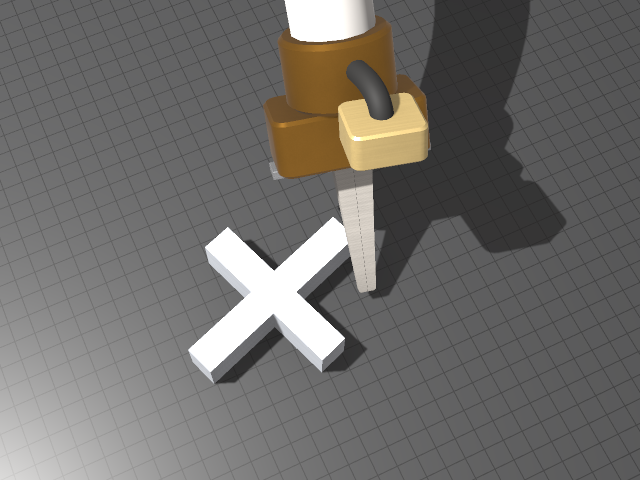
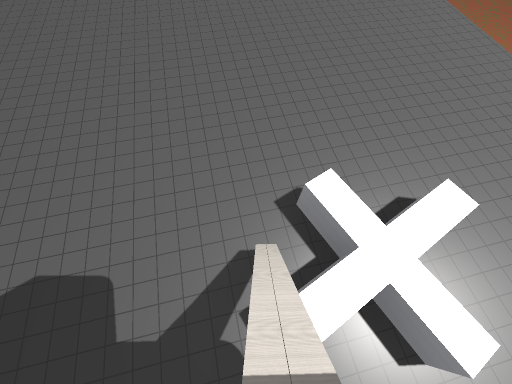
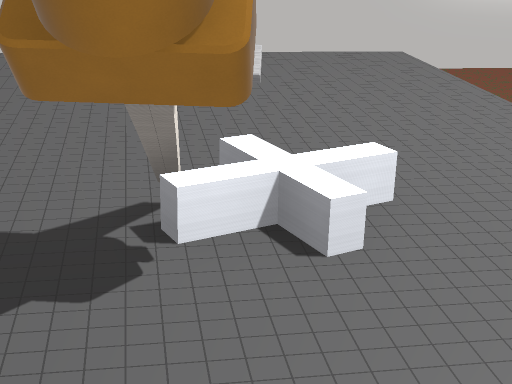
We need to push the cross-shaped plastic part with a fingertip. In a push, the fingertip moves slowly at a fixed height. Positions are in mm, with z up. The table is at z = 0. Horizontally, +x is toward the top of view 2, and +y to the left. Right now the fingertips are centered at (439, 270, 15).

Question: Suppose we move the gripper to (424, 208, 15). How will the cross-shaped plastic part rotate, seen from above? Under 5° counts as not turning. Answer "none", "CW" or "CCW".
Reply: CCW

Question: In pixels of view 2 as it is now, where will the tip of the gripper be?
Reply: (374, 273)

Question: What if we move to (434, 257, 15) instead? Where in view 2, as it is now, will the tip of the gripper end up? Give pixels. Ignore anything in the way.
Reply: (287, 254)

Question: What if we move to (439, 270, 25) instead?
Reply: (266, 243)
